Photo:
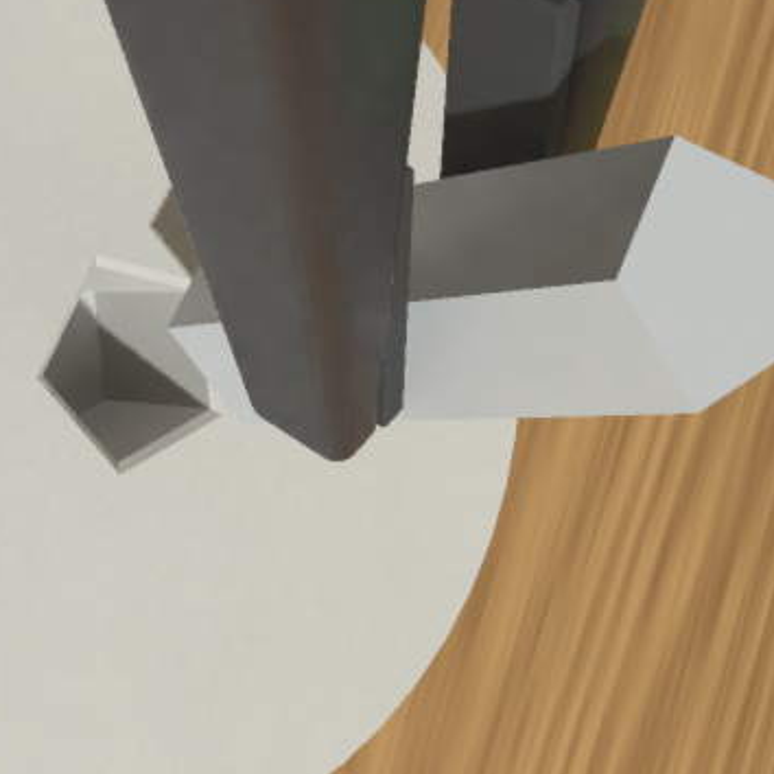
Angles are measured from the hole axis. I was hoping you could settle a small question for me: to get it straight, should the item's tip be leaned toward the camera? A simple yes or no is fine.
Yes
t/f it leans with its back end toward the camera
true
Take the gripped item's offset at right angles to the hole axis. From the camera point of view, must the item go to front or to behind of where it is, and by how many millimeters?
To front, 3 mm
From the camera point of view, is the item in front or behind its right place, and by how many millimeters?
Behind, 3 mm
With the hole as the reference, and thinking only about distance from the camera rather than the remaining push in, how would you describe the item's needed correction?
Closer to the camera
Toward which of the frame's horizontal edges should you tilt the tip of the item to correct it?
Toward the top edge
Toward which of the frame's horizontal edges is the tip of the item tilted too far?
Toward the bottom edge
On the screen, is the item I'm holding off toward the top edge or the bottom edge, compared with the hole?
top
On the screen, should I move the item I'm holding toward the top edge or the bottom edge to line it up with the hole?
bottom
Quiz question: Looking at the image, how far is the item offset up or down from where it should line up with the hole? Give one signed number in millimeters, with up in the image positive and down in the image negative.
+3 mm
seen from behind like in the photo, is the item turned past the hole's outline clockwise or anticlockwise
clockwise
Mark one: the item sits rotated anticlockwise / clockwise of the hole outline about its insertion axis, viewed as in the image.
clockwise
